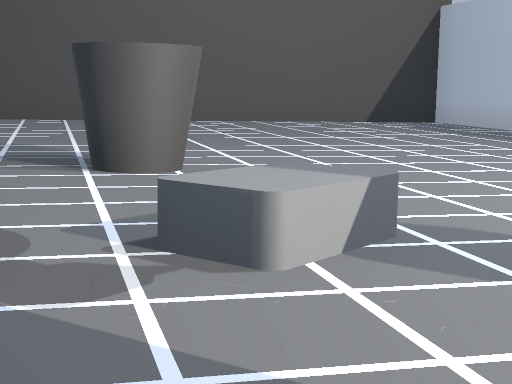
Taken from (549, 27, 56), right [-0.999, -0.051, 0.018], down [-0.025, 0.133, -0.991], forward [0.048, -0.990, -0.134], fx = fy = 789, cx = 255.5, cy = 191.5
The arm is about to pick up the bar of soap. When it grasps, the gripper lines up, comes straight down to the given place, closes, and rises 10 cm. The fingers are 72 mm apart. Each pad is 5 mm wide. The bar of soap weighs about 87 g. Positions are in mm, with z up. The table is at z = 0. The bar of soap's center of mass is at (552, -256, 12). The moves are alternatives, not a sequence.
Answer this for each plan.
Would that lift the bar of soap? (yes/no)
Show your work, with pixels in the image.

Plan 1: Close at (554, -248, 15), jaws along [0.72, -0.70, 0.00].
Open fingertips: (213, 193) and (358, 218)
Their height above the table: 15 mm
Way in: clear.
The fingers overlap it by 10 mm from their tips.
Width at the pads: 54 mm
Once gripped, the pads press on it about 10° from head-on.
Weight: about 87 g
Center of mass: (284, 208), 7 mm horizontally from the middle of where it's gripped
The pads can hold that.
Answer: yes

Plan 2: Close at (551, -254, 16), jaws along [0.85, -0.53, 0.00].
Open fingertips: (208, 189) and (378, 208)
Their height above the table: 16 mm
Way in: clear.
The fingers overlap it by 8 mm from their tips.
Width at the pads: 53 mm
Once gripped, the pads press on it head-on.
Weight: about 87 g
Center of mass: (284, 208), 1 mm horizontally from the middle of where it's gripped
The pads can hold that.
Answer: yes
